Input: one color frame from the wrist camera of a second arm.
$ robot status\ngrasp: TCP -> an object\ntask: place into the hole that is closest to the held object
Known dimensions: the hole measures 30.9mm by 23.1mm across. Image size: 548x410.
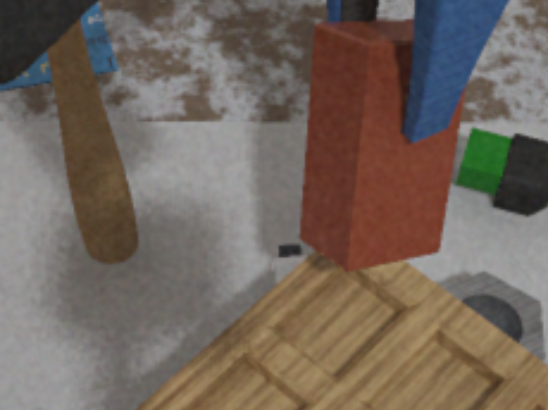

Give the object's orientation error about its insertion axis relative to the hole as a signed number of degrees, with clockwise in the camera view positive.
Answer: 17°

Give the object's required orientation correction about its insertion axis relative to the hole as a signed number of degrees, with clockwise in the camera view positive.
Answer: -17°

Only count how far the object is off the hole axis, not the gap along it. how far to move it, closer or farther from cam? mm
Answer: closer, 3.2 mm

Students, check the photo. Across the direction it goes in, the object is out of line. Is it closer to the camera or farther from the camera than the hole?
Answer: Farther

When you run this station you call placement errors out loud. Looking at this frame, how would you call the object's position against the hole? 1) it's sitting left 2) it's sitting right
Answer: 2

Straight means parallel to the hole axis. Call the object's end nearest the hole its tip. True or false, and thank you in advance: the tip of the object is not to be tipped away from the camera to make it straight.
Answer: False
